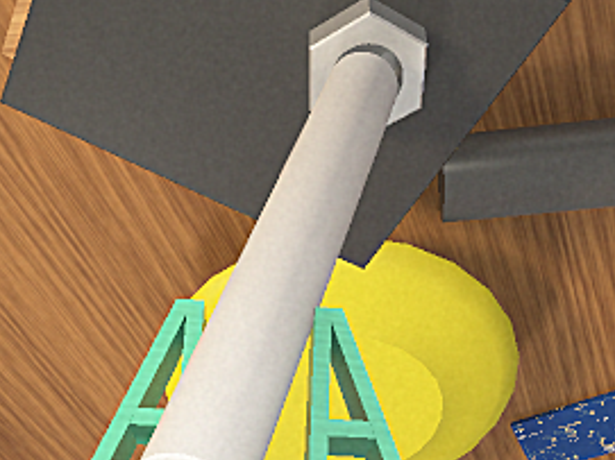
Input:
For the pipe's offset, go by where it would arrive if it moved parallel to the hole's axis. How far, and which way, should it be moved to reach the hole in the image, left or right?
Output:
0.7 mm right
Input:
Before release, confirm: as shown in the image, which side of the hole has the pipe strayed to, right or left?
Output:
Left
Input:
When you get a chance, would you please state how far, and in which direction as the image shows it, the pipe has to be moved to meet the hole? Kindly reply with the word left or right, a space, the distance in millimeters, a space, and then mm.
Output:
right 0.7 mm
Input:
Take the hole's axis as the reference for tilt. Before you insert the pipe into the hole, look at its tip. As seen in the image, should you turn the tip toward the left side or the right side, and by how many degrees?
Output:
The left side, 13 degrees
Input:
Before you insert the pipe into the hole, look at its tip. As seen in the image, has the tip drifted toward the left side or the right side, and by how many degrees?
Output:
The right side, 13 degrees
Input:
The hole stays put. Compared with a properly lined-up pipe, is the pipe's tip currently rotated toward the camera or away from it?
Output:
The tip is rotated 4° away from the camera.
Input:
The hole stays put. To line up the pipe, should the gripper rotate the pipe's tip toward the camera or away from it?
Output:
Rotate the tip 4° toward the camera.
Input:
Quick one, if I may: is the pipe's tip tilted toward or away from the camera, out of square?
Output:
Away
